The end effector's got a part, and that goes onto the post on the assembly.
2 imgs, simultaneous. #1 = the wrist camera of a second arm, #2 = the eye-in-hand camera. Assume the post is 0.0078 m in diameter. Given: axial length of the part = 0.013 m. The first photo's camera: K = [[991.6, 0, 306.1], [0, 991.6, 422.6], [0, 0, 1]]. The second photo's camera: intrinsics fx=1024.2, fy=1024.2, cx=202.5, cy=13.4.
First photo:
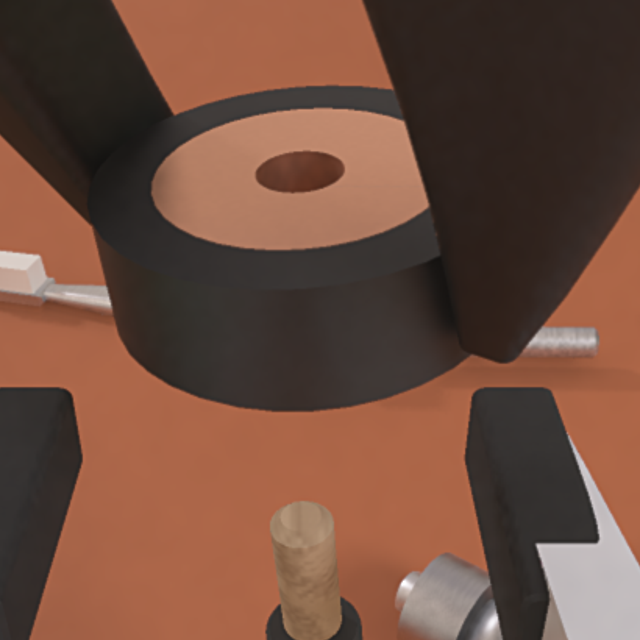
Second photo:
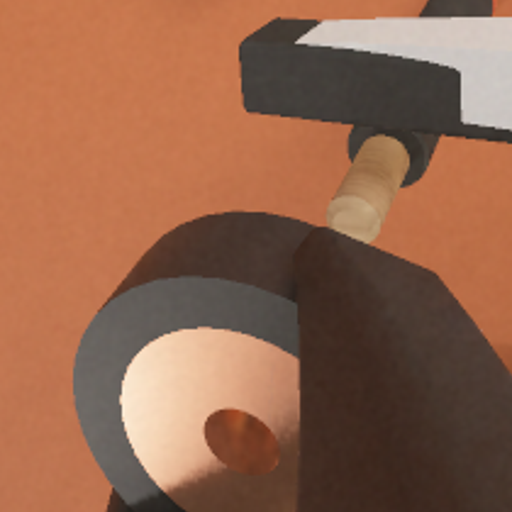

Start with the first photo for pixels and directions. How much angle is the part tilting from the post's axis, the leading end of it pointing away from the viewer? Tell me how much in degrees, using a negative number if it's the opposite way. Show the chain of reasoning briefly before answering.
If it were straight, the part would be seen about 57° from end-on
It's seen about 57° from end-on
Its rear end leans 57 - 57 = 0°
=> 0
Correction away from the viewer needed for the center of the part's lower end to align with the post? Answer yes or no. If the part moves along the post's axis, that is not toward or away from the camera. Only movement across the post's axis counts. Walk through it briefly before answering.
The first photo: leading end at (310, 291), post at (300, 515)
The second photo: leading end at (282, 359), post at (350, 226)
Let g be the gap along the axis, d the offset away from the first photo's camera, and s the offset to the right in the first photo
s ≈ 3.4 mm
In the first photo it looks 21.5 mm out along the axis: 0.69 g + 0.72 d - 0.01 s = 21.5
In the second photo it looks 0.0 mm across the axis (right is positive): -0.87 d - 0.5 s = 0.0
Solving: g = 33.2 mm, d = -2.0 mm
=> Yes
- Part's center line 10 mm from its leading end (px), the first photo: (302, 198)
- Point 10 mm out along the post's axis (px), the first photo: (293, 455)
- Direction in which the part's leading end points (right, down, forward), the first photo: [0.07, 0.75, 0.65]
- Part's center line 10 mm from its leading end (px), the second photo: (250, 423)
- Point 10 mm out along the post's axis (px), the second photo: (329, 266)
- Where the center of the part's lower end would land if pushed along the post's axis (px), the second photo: (360, 204)
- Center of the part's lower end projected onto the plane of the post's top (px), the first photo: (330, 524)
